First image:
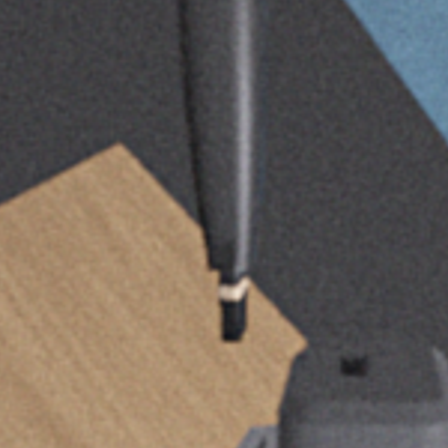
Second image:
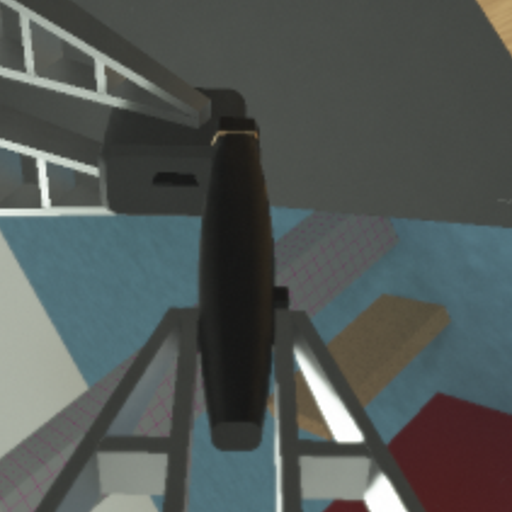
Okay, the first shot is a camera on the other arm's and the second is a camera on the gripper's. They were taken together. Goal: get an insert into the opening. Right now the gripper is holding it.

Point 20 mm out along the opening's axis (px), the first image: (353, 133)
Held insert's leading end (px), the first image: (234, 336)
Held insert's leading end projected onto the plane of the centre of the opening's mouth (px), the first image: (234, 338)
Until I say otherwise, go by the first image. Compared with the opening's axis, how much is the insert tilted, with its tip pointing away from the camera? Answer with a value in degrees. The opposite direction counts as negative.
-1
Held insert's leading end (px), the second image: (236, 122)
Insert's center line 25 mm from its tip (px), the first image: (225, 72)
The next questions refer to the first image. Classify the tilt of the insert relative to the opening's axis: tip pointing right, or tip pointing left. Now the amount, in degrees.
Right, 2°
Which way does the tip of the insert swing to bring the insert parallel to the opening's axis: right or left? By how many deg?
Left, 2°
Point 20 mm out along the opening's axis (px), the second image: (164, 263)
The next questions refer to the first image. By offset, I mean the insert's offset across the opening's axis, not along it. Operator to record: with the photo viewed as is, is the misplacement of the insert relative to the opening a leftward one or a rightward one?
Leftward
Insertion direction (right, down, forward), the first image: [-0.01, 1.00, 0.06]
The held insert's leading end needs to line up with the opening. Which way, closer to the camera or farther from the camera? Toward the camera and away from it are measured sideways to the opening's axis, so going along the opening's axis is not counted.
Closer
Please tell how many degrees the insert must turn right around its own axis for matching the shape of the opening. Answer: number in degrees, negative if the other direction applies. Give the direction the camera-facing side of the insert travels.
0
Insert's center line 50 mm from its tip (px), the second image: (236, 363)
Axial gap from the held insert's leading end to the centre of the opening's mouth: 0.2 mm
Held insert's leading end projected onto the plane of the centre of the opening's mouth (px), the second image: (236, 121)
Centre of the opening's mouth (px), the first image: (352, 365)
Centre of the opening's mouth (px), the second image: (175, 179)
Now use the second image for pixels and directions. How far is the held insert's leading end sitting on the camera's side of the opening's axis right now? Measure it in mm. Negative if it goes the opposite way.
12.0
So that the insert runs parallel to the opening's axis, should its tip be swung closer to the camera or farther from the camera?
Closer
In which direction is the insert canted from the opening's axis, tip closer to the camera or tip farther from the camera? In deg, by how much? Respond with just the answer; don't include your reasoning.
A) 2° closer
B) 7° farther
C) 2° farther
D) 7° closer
C
